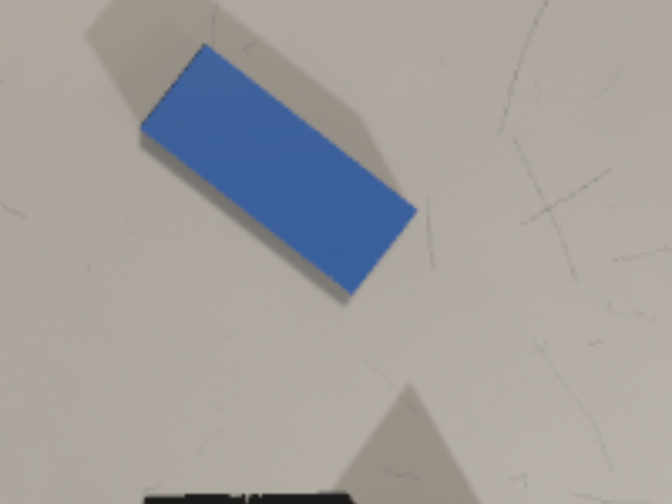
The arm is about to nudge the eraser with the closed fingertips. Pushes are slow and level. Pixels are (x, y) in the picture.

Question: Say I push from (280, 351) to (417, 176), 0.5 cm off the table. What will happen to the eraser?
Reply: It slides, and turns counterclockwise by about 60° (seen from above).
